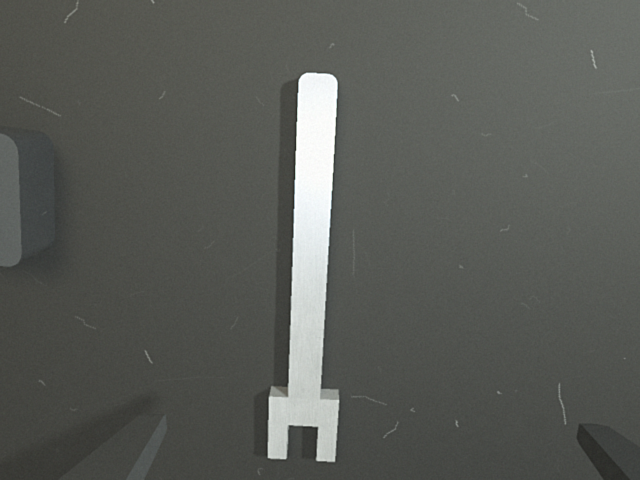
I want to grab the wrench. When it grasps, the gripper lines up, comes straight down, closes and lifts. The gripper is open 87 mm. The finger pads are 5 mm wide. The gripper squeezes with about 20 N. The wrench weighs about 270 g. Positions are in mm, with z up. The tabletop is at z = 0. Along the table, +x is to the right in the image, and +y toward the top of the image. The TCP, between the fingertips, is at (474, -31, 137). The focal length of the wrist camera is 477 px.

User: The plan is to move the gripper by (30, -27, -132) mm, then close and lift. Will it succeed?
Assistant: No

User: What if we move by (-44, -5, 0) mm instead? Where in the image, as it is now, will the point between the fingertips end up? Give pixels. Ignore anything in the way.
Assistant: (168, 442)

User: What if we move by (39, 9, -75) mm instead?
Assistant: (463, 272)
